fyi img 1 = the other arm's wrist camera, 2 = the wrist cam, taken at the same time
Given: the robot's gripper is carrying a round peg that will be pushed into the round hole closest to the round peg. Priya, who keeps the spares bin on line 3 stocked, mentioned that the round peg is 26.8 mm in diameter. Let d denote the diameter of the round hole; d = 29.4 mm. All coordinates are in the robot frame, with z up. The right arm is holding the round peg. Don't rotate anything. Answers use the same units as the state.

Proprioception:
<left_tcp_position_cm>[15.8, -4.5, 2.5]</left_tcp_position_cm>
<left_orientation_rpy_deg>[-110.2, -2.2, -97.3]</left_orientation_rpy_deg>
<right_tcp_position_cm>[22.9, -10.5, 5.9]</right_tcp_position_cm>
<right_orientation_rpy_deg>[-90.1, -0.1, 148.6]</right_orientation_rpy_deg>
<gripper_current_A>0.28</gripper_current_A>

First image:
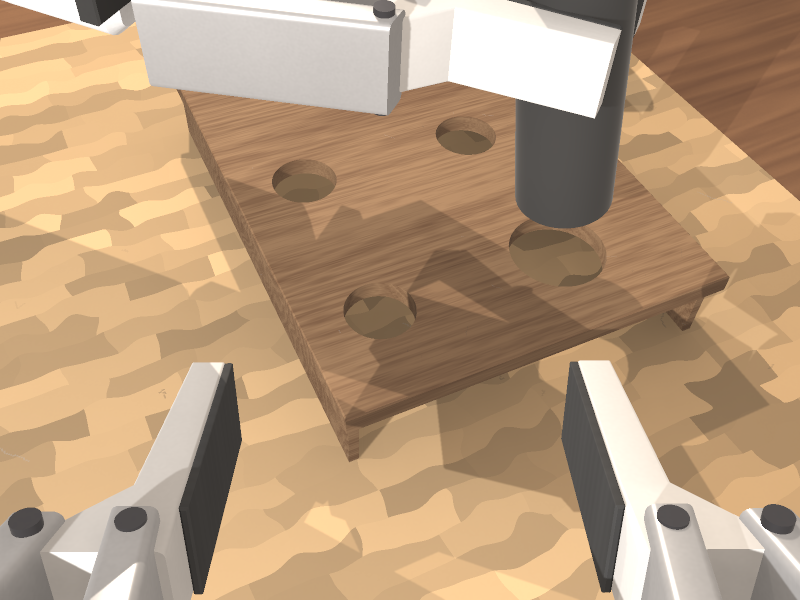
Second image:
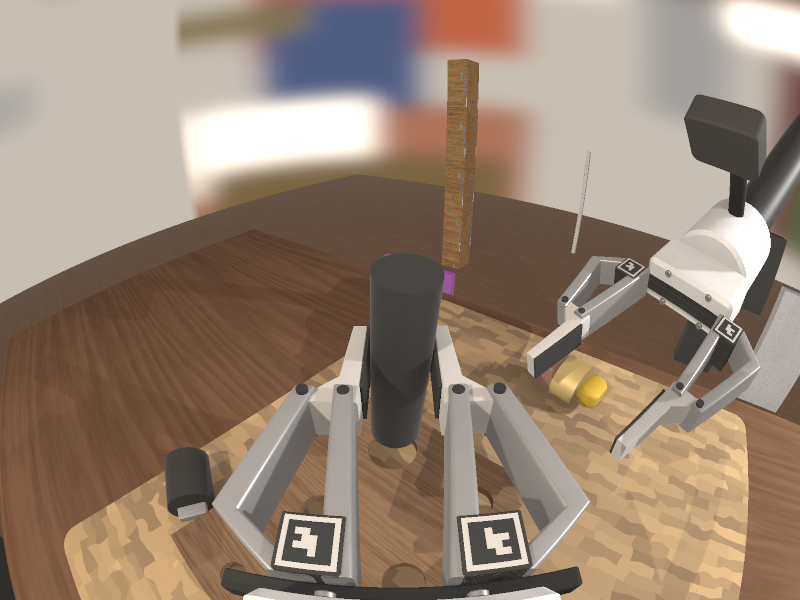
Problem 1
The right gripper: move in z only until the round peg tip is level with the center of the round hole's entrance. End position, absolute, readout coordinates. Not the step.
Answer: [22.9, -10.5, 3.6]
